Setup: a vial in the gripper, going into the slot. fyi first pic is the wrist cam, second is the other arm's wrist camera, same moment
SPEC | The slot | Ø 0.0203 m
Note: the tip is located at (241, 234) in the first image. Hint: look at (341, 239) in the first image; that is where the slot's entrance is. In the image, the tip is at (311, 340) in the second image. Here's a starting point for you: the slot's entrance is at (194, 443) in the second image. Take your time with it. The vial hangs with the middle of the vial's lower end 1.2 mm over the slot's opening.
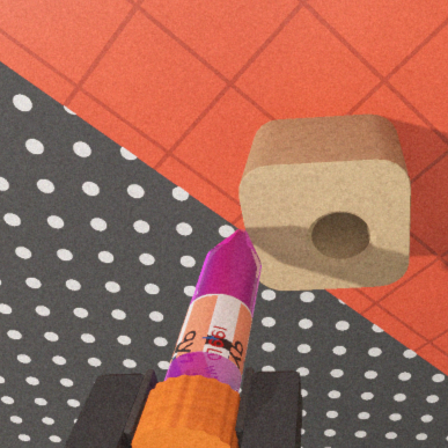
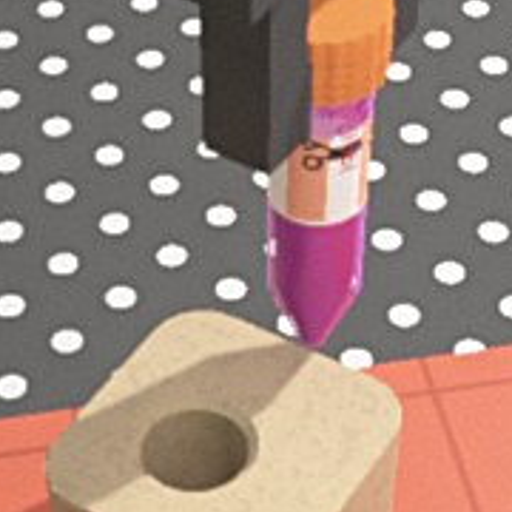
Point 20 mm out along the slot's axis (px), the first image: (342, 280)
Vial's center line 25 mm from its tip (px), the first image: (227, 287)
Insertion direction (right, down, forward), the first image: [0.00, -0.51, 0.86]
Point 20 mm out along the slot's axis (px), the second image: (191, 367)
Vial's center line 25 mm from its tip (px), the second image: (315, 241)
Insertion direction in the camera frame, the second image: [0.01, 0.60, 0.80]
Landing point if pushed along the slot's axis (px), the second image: (310, 344)
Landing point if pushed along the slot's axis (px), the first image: (242, 231)

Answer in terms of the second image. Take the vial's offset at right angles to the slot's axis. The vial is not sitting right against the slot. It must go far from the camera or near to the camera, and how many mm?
Near to the camera, by 25.6 mm.

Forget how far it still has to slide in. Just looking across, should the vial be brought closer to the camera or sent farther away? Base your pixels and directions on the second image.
closer
